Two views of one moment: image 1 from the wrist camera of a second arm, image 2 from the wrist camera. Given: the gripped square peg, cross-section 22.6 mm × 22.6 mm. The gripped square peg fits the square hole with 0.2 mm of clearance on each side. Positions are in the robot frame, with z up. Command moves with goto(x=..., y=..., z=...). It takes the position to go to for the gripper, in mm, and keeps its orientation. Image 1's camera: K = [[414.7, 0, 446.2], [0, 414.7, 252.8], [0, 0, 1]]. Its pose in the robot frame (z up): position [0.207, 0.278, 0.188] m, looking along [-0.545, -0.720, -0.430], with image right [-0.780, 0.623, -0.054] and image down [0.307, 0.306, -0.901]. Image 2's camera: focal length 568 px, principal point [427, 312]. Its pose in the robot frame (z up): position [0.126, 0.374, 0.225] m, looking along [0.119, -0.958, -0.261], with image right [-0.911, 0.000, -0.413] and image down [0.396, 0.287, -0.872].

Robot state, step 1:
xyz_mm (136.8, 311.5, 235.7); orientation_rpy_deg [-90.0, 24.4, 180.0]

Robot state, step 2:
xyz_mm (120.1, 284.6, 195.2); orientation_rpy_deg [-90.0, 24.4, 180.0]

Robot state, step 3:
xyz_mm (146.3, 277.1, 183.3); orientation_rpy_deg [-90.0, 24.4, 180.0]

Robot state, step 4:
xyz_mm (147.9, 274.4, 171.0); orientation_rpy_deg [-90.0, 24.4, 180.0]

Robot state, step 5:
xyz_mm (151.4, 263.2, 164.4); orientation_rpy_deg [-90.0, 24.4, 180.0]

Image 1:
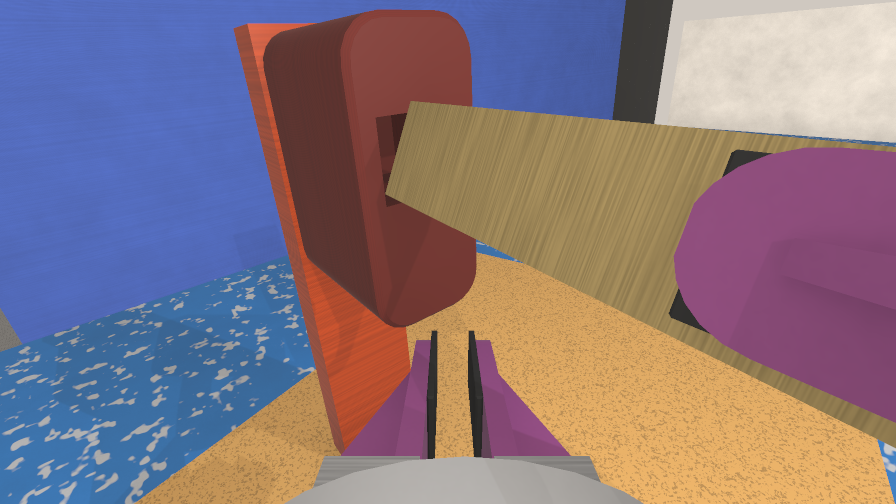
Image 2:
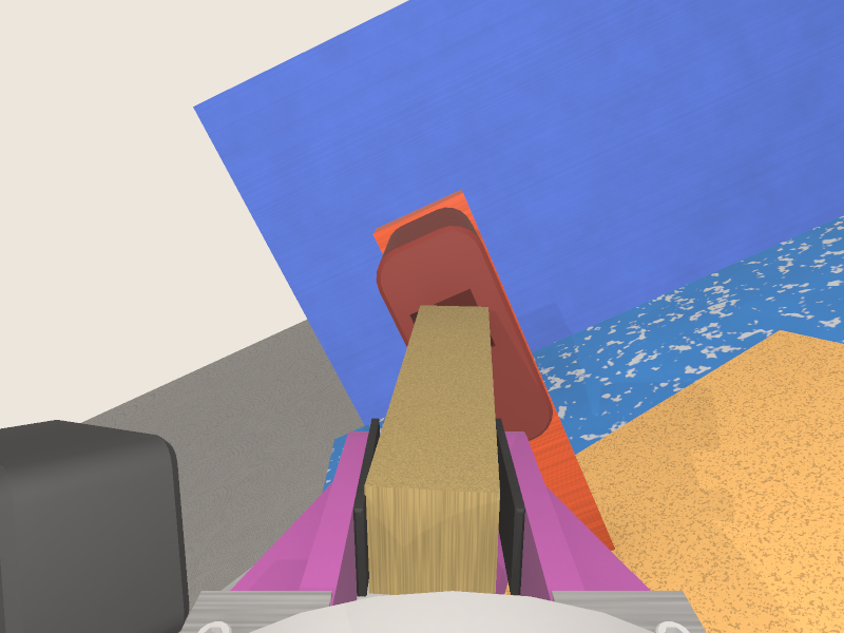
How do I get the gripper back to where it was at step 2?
goto(x=120.1, y=284.6, z=195.2)
